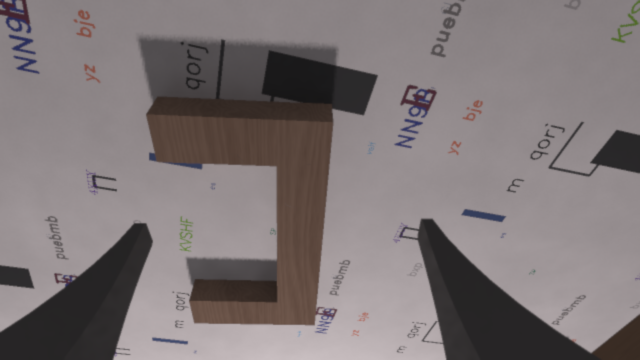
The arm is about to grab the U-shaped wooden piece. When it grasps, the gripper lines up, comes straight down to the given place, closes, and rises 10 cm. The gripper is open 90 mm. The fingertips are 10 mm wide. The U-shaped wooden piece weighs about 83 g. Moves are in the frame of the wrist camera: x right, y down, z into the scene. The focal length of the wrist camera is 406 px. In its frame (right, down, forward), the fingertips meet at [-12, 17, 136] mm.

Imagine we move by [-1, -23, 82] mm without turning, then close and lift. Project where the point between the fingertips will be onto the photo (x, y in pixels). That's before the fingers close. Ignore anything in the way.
[295, 167]

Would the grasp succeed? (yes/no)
yes

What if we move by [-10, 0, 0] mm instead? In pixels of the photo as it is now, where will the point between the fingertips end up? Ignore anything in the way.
[253, 229]

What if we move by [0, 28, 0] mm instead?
[285, 314]
